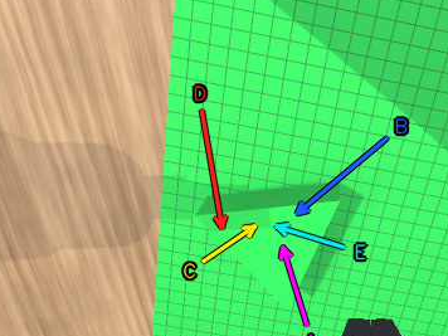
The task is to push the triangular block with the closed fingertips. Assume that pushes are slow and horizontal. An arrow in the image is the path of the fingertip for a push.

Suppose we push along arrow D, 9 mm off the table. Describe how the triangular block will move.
It slides, and turns counterclockwise by about 30° (seen from above).
